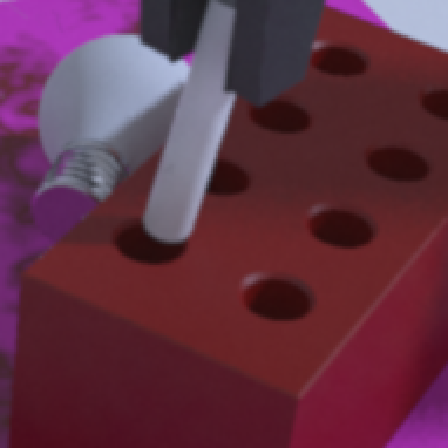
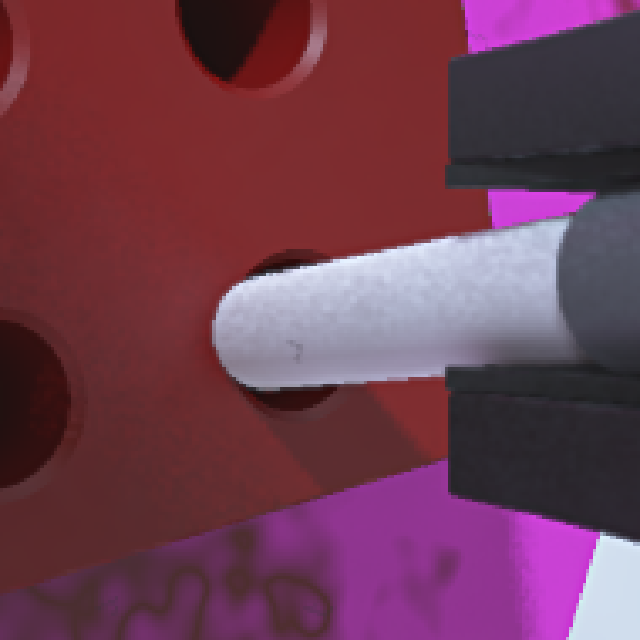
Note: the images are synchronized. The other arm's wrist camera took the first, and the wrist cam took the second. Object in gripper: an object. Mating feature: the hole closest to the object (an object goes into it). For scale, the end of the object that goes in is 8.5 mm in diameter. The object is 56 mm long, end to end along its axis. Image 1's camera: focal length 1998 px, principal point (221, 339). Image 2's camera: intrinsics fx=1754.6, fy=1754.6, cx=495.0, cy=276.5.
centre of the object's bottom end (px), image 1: (166, 228)
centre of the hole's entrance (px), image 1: (149, 240)
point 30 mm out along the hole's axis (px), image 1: (167, 96)
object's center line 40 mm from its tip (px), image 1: (227, 33)
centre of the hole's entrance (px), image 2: (300, 335)
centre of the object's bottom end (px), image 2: (259, 333)
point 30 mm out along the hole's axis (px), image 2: (558, 347)
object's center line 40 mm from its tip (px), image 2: (559, 291)
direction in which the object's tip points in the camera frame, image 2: [-0.54, 0.09, 0.84]
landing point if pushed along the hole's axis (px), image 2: (254, 333)
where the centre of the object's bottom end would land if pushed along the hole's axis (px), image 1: (165, 231)

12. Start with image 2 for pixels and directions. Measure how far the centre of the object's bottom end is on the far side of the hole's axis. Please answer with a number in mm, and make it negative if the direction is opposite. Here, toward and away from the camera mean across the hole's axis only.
-4.2

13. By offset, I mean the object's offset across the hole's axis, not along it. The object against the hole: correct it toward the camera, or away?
away

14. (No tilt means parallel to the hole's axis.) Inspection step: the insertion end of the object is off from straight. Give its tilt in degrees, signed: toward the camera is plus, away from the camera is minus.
-8°

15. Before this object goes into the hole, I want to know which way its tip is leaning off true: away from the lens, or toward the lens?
Away from the lens

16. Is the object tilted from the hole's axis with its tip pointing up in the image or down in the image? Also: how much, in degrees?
down, 5 degrees

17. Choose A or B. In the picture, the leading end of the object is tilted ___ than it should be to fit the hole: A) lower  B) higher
A

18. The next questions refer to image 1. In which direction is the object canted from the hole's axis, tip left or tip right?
left

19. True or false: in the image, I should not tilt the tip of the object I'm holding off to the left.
True

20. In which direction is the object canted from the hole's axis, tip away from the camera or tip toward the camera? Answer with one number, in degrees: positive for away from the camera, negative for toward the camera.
-3

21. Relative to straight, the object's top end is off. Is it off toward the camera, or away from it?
away
